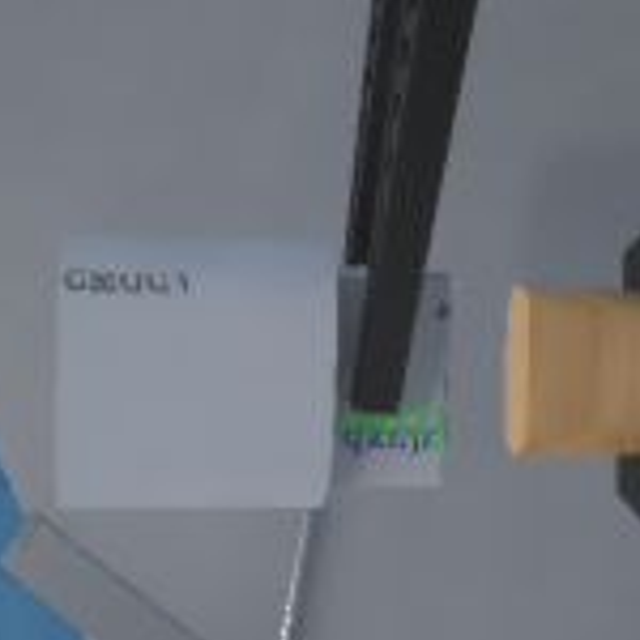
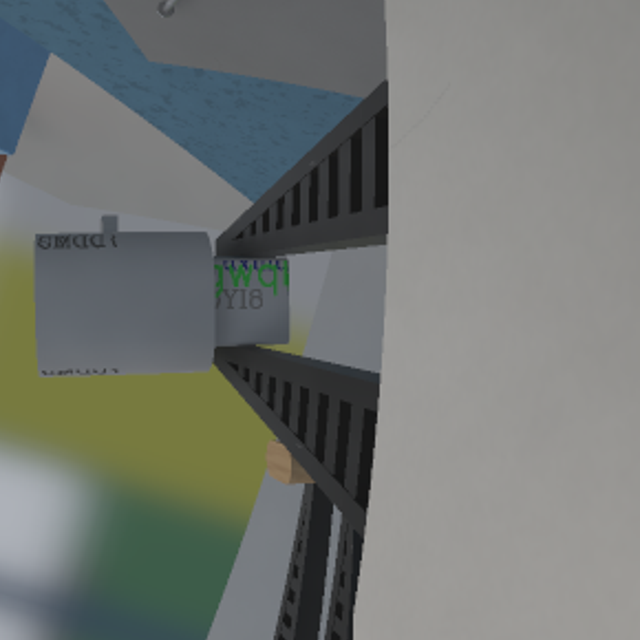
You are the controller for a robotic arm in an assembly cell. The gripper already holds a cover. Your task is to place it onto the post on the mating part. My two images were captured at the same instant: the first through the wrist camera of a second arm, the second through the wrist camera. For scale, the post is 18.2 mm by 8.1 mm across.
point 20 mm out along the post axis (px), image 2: (184, 465)
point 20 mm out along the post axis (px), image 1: (331, 365)
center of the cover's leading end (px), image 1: (431, 374)
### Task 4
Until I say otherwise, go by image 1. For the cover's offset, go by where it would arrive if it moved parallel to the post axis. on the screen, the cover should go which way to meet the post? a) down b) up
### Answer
b
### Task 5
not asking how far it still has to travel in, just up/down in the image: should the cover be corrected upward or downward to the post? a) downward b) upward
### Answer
b
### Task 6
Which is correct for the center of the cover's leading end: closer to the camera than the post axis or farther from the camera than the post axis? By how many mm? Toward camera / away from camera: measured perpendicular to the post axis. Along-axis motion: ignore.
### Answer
farther, 34.1 mm
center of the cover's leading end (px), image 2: (270, 300)
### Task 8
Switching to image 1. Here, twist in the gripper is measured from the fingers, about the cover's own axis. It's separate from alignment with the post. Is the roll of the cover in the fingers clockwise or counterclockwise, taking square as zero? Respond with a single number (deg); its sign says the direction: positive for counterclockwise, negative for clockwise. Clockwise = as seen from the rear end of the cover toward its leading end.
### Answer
0
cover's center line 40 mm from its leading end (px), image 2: (79, 303)
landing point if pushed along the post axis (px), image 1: (440, 374)
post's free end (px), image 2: (278, 461)
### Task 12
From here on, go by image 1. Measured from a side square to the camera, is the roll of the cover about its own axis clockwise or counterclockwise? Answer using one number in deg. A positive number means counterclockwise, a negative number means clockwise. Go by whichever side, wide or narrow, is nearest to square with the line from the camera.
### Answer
-7
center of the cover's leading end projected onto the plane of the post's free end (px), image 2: (275, 300)
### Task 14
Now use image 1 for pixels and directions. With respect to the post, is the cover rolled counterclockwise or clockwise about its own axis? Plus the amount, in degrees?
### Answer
clockwise, 6°
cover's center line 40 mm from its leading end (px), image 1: (124, 369)
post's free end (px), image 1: (516, 369)
